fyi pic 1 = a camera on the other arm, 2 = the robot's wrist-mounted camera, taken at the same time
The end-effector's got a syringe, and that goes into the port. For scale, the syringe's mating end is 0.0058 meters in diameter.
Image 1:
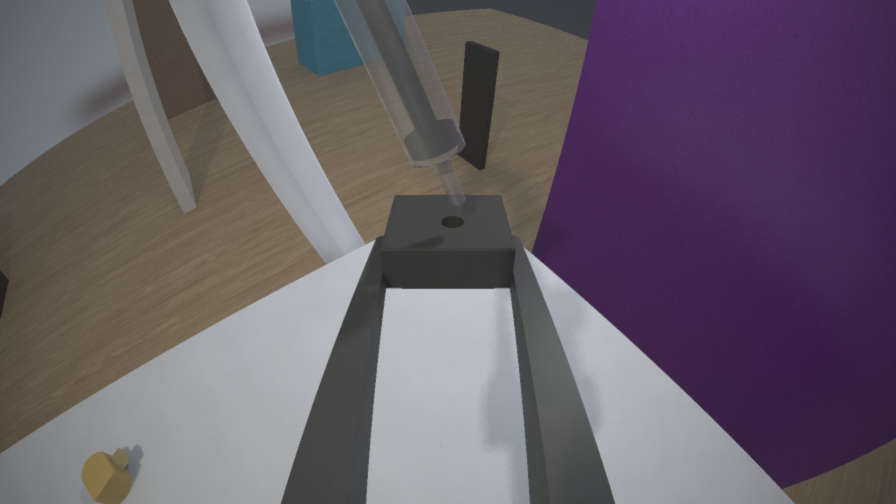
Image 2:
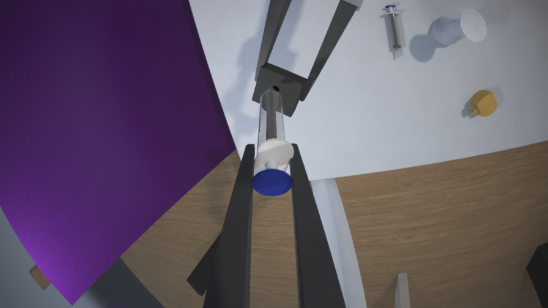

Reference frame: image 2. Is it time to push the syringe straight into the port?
Not yet. Tilt the syringe's tail end 20 deg to the left and 6 deg toward the top of the picture, pivoting on its tip. Shift the syringe 4.3 mm toward the bottom of the picture. Then slide it straight in.
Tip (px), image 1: [458, 201]
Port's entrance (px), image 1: [452, 221]
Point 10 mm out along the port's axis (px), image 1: [452, 196]
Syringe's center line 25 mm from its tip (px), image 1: [429, 132]
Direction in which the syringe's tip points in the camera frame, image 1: [0.36, 0.75, 0.56]
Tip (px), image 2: [270, 89]
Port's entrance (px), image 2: [275, 89]
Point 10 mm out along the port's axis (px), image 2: [271, 93]
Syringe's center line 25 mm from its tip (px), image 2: [271, 103]
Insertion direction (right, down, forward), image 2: [0.33, -0.58, 0.74]
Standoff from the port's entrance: 10.0 mm
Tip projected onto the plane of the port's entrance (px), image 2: [274, 85]
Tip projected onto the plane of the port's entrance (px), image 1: [458, 227]

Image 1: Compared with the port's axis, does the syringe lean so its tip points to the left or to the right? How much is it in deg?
21 deg right

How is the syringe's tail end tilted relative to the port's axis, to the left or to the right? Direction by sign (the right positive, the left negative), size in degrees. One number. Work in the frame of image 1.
-21
